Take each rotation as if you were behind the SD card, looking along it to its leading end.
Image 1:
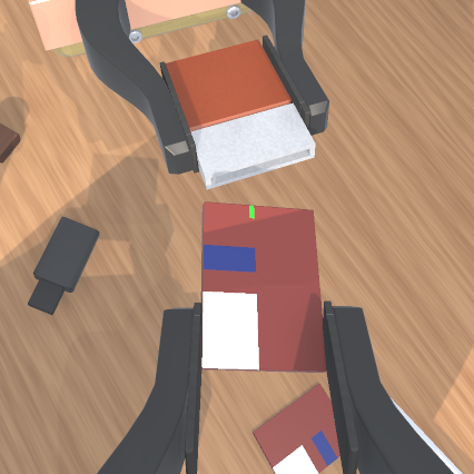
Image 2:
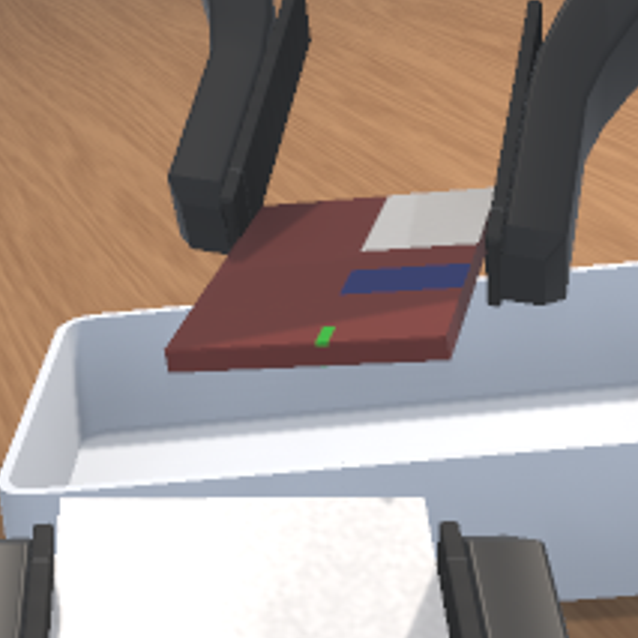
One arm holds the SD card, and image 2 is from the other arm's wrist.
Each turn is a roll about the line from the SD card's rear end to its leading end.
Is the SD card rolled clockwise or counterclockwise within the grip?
clockwise
